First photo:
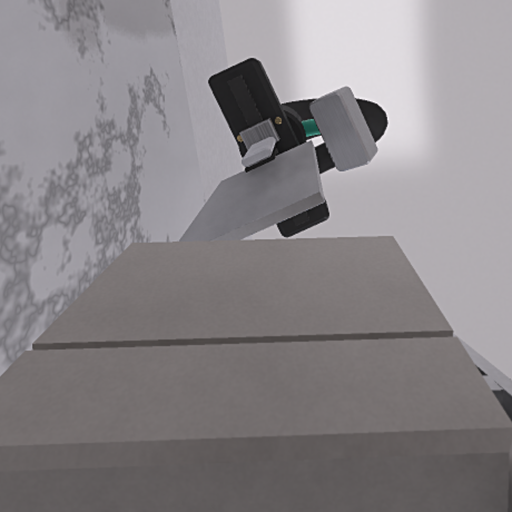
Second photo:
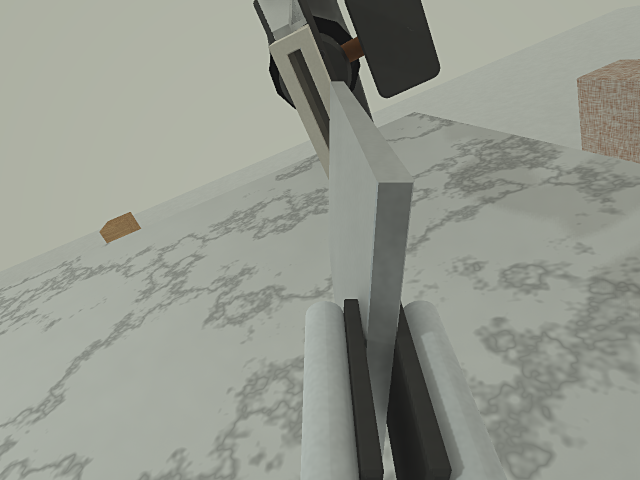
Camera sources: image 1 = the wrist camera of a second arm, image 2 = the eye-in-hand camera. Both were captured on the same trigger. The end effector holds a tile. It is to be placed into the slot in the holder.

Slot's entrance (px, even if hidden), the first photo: (263, 267)
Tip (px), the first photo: (244, 231)
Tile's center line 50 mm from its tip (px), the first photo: (259, 186)
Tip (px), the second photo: (335, 170)
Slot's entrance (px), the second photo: (325, 127)
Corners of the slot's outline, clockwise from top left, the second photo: (287, 54), (300, 48), (358, 188), (347, 192)
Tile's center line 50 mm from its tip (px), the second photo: (349, 234)
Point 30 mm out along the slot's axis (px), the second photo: (328, 148)
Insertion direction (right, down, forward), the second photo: [-0.02, -0.49, 0.87]
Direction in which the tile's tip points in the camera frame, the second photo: [-0.04, -0.46, 0.89]
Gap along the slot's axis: 27.5 mm
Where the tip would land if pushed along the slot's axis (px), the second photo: (331, 148)
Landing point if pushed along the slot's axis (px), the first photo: (231, 272)

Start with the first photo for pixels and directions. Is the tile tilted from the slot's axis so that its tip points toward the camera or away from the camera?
Away

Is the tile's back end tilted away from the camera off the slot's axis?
No

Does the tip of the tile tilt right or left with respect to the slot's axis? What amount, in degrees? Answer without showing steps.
Left, 1°

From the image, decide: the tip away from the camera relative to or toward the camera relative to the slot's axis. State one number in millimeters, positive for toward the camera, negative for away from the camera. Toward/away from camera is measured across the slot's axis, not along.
-3.4

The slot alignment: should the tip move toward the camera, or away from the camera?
Toward

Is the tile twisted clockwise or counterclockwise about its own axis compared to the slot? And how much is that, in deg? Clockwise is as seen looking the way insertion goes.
Clockwise, 24°

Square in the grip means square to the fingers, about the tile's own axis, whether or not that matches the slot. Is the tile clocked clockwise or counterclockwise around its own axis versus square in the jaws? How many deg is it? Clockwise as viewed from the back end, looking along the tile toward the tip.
0°

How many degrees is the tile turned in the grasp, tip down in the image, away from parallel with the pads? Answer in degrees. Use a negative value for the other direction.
1

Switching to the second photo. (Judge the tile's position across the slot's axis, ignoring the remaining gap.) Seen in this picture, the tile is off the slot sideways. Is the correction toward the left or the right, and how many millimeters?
Toward the left, 1.2 mm

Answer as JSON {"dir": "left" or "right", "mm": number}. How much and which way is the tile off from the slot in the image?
{"dir": "right", "mm": 1.2}

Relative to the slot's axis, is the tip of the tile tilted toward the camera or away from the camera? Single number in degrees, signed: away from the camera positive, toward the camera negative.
1
